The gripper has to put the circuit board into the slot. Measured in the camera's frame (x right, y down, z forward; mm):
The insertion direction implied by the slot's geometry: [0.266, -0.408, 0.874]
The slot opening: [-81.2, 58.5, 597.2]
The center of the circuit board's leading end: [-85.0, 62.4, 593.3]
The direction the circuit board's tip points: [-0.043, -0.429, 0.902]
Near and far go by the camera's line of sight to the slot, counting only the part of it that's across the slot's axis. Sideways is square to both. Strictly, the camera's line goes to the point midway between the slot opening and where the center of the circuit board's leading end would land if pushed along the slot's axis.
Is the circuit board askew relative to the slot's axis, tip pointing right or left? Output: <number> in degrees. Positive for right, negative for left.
-14.7

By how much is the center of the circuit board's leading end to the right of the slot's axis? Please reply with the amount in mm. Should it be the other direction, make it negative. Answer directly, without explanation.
-0.7

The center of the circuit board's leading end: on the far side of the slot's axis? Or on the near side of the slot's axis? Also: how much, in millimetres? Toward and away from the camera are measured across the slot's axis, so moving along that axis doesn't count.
far side, 2.9 mm
